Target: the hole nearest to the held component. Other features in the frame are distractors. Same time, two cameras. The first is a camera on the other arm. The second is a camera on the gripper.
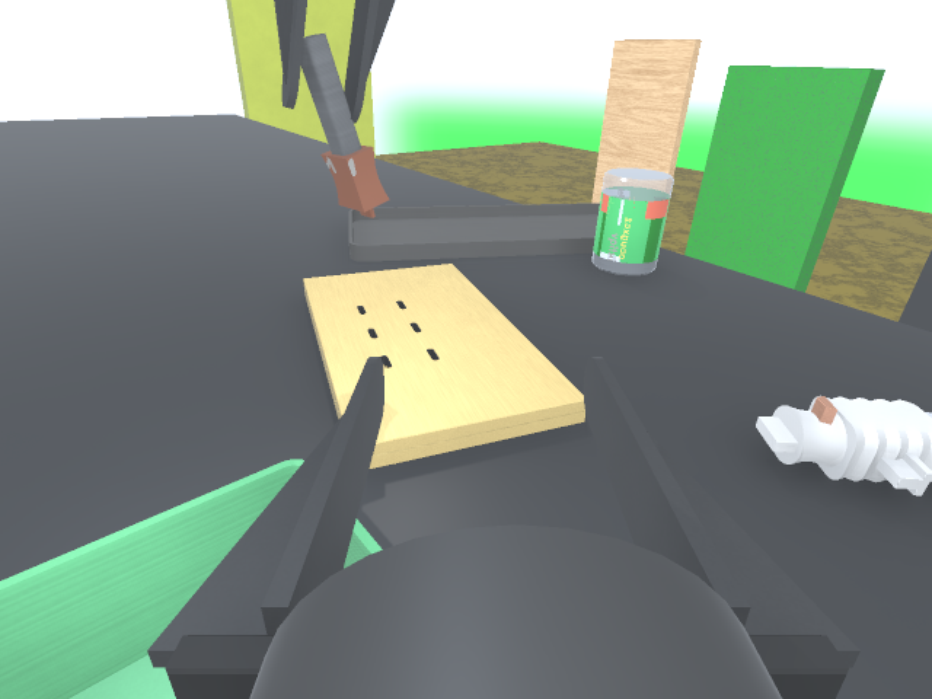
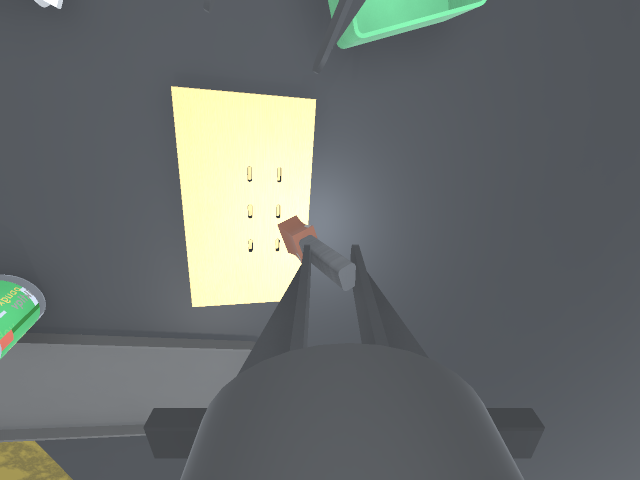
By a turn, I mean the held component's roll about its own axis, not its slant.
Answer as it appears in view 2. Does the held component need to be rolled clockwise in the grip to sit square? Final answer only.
Yes
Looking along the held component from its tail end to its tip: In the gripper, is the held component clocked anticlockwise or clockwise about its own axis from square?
Anticlockwise
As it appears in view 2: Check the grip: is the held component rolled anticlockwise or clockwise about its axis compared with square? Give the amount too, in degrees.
18° anticlockwise
